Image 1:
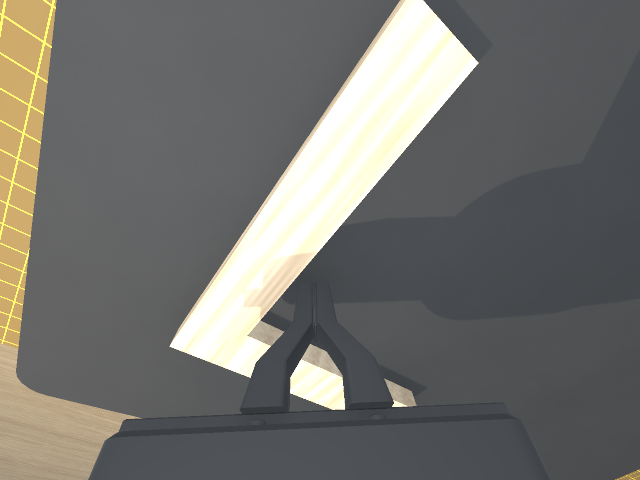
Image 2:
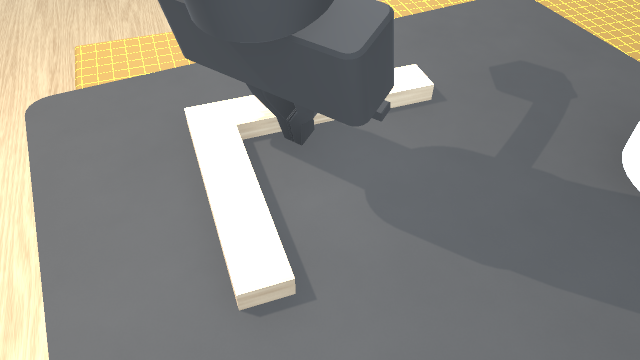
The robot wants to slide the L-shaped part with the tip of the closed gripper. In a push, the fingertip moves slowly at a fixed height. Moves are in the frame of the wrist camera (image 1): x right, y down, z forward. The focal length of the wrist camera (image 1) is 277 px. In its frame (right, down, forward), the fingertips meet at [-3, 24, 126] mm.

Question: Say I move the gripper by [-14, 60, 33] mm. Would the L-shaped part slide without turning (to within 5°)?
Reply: Yes.
